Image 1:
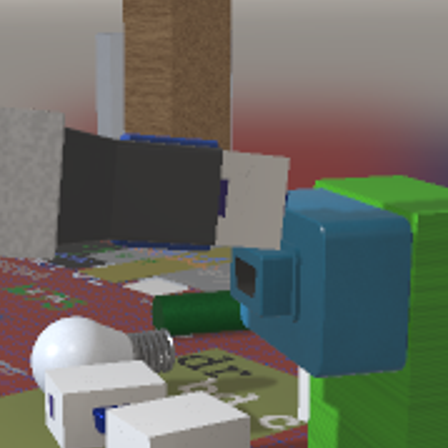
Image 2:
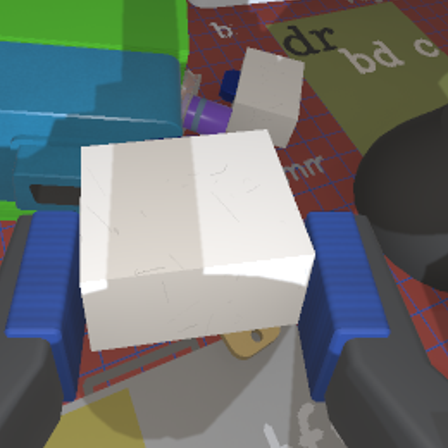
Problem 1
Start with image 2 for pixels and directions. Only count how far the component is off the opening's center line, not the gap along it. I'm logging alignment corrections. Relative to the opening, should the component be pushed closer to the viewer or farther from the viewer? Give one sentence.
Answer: It should be pushed farther from the viewer.
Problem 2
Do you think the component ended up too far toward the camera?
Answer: Yes
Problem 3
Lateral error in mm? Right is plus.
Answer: 23.2 mm
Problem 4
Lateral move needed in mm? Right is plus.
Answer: -23.2 mm
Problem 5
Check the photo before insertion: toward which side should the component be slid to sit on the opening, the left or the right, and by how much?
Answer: The left, 23.2 mm
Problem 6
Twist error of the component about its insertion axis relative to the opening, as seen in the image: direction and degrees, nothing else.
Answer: counterclockwise 6°
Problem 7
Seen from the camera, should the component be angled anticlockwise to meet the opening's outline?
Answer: No
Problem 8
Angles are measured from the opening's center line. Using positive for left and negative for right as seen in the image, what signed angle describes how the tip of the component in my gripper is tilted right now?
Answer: 6°
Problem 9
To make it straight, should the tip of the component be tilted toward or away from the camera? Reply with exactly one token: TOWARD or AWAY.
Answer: TOWARD
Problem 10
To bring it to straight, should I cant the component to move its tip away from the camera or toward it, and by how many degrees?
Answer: Tip toward the camera, 9°
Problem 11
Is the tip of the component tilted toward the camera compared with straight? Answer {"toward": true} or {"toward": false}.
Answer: {"toward": false}
